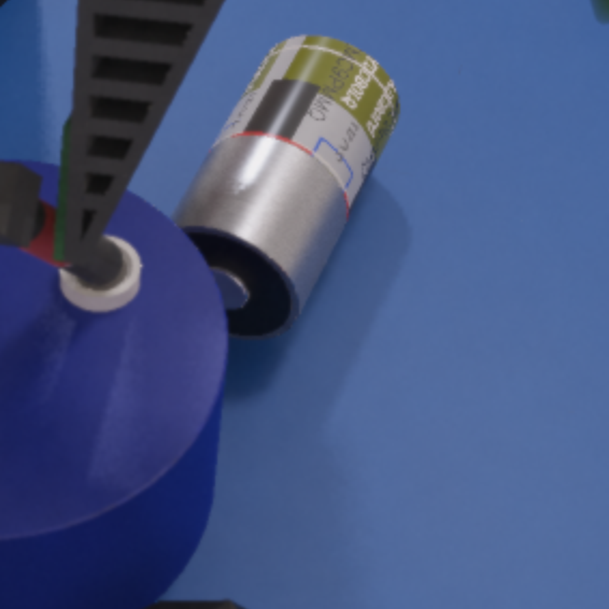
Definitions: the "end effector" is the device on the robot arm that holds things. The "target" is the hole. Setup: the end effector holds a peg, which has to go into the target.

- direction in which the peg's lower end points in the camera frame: [0.41, 0.13, 0.90]
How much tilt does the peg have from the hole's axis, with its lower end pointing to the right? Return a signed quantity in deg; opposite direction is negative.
+21
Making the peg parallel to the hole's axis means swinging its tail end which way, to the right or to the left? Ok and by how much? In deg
21° right
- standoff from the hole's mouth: 2.6 mm
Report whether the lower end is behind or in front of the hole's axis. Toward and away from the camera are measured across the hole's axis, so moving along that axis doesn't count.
in front
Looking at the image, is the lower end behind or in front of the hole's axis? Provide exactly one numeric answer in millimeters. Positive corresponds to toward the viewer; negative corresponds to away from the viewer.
+1.2
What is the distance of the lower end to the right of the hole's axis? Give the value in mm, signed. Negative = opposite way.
+0.1
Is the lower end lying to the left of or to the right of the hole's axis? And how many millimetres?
0.1 mm right
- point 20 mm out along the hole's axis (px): (99, 192)
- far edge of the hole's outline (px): (99, 245)
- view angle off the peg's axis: 24°
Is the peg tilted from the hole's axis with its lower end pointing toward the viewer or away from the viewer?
away
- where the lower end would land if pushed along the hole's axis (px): (100, 271)
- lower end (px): (100, 261)
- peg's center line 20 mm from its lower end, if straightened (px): (100, 187)
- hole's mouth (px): (100, 266)
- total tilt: 34°
